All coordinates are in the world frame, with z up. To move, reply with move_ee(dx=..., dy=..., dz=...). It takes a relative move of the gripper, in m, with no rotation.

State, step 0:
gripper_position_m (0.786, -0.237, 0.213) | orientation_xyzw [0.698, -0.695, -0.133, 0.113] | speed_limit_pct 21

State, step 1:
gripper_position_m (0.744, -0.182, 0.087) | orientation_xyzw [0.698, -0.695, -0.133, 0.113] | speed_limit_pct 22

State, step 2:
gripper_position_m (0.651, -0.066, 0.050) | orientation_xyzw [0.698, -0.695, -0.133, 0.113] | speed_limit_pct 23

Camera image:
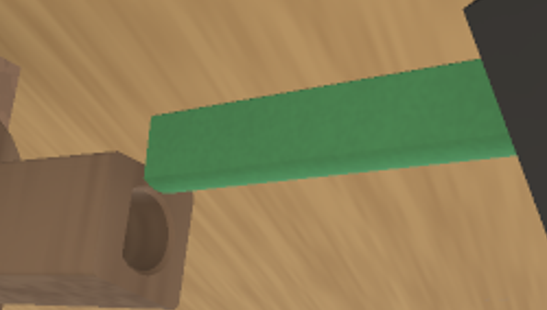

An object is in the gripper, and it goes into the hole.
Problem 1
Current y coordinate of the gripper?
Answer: -0.066 m

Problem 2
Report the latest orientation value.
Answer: [0.698, -0.695, -0.133, 0.113]

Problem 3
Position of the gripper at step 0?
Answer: (0.786, -0.237, 0.213)
